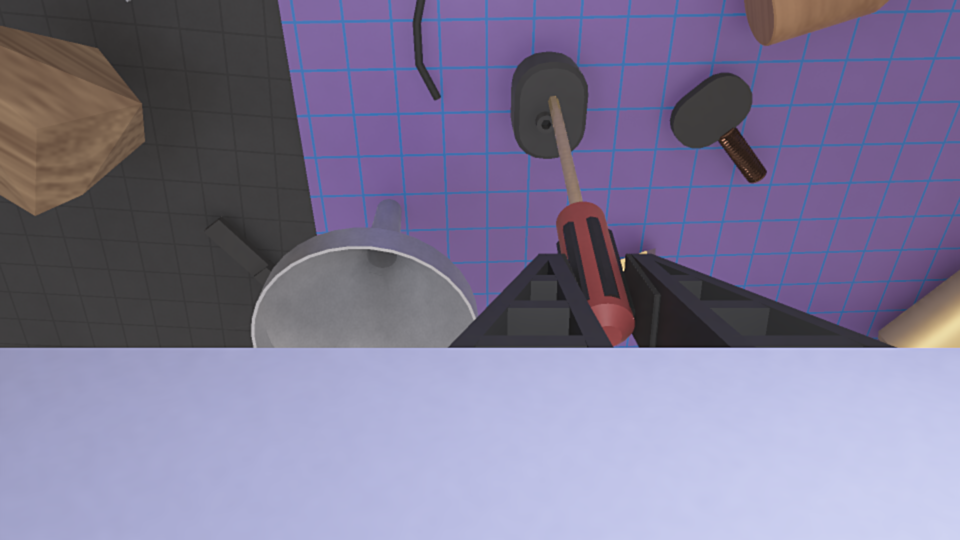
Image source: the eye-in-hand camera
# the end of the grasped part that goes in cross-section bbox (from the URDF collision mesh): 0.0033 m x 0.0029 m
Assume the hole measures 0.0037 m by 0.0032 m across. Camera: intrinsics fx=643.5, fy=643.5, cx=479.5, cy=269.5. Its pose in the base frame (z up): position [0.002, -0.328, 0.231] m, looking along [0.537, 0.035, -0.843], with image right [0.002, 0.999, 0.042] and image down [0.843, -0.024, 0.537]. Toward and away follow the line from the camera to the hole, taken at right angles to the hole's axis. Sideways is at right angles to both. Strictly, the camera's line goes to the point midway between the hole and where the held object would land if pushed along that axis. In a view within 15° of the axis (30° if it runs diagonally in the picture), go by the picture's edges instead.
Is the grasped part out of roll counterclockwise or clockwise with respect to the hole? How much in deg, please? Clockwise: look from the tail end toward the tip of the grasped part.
9 deg counterclockwise
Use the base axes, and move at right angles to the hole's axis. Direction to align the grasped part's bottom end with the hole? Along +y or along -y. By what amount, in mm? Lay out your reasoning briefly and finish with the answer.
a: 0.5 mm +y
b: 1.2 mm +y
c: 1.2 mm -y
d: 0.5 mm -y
Move right ≈ -5.0 mm, along [-0.41, 0.91, 0.00]
Move to the far side ≈ 8.1 mm, along [0.91, 0.41, 0.00]
y: -5.0 × 0.91 + 8.1 × 0.41 = -1.2 mm
=> c
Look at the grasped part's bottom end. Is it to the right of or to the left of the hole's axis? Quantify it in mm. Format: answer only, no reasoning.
5.0 mm right
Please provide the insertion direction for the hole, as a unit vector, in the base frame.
[0.00, 0.00, -1.00]
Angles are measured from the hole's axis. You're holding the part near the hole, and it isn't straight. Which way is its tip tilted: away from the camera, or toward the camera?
toward
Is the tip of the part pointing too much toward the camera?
Yes
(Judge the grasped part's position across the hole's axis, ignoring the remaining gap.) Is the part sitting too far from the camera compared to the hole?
No
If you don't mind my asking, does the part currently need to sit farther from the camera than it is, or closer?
farther
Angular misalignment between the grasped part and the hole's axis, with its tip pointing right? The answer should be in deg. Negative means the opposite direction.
4
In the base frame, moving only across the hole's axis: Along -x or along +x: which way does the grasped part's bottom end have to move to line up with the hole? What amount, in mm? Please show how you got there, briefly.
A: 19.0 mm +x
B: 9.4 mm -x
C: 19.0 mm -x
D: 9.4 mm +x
Move right ≈ -5.0 mm, along [-0.41, 0.91, 0.00]
Move to the far side ≈ 8.1 mm, along [0.91, 0.41, 0.00]
x: -5.0 × -0.41 + 8.1 × 0.91 = 9.4 mm
=> D
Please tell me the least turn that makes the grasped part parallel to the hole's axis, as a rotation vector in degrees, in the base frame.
[-2, -5, 0]
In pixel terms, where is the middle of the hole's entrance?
[546, 124]
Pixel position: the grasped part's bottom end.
[553, 100]
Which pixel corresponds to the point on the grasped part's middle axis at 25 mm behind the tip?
[560, 134]
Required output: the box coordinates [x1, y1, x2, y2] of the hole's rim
[541, 120, 551, 129]
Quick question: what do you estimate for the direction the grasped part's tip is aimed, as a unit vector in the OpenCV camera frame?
[0.00, -0.61, 0.79]
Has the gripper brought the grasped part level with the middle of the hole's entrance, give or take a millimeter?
no
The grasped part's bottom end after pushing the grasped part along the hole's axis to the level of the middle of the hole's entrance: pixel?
[551, 96]
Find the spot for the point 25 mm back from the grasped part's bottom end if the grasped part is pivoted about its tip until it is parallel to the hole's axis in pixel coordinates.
[565, 127]
